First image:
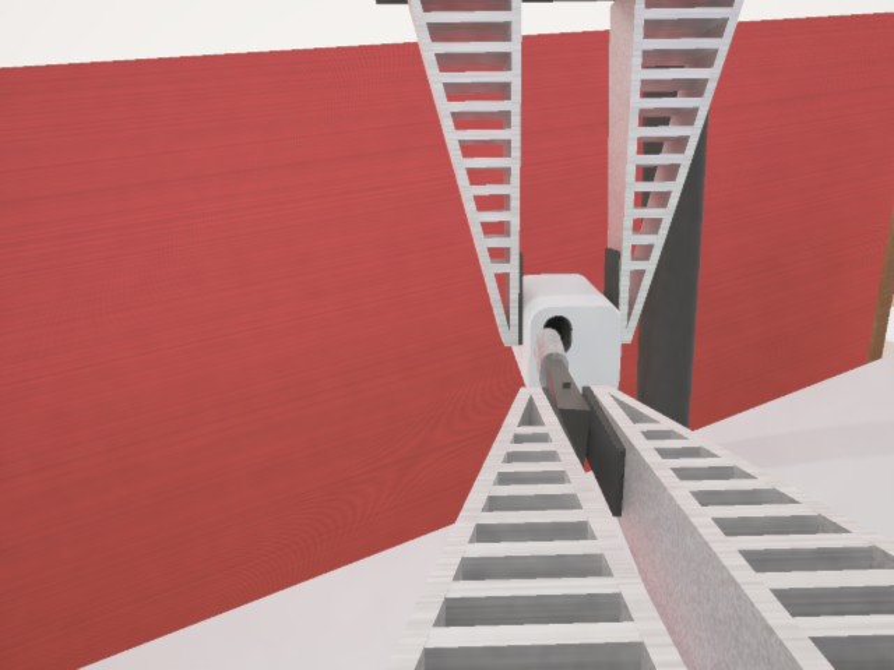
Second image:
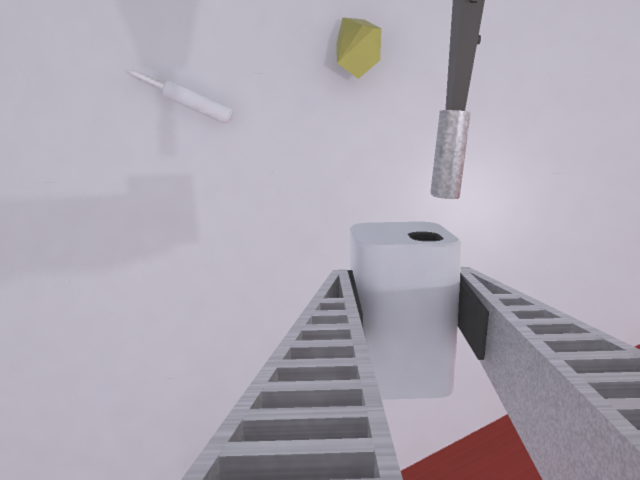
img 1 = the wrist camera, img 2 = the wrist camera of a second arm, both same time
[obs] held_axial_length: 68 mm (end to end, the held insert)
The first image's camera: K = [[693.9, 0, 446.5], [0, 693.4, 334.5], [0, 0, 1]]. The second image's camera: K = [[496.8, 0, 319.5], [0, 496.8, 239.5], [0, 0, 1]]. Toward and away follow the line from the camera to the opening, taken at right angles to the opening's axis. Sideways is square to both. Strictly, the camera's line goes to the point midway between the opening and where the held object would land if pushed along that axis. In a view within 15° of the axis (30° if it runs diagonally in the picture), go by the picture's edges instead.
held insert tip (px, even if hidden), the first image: (547, 346)
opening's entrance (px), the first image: (557, 335)
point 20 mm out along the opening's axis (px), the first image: (568, 354)
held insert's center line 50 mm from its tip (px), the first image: (562, 407)
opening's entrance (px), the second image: (425, 236)
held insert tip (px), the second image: (444, 196)
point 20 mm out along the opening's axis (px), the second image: (427, 170)
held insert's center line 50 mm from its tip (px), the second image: (466, 16)
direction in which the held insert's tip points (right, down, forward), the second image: [-0.06, 0.97, 0.23]
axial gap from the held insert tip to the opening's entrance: 12.2 mm
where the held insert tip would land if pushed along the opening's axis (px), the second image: (442, 236)
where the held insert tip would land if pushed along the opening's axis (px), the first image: (541, 335)

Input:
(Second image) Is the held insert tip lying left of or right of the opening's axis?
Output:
right

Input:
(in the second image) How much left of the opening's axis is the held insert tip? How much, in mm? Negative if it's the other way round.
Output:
-5.2

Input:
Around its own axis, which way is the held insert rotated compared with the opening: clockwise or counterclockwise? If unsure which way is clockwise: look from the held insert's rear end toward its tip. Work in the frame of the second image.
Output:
clockwise

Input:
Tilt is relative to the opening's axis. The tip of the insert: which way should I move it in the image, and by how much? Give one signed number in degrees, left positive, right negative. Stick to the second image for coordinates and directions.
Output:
-5°

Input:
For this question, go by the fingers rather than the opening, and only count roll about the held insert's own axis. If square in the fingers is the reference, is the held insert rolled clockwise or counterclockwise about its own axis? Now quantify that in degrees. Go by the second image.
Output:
clockwise, 4 deg

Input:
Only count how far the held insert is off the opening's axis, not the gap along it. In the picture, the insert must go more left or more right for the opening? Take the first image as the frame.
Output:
More right

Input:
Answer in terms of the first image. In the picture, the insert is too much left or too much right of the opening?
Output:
Too much left

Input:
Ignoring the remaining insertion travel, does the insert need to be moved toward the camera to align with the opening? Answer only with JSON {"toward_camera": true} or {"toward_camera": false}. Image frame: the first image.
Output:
{"toward_camera": false}

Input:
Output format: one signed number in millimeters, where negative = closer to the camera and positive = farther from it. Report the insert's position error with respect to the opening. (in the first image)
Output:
-2.9

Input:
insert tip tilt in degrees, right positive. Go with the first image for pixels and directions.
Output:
4
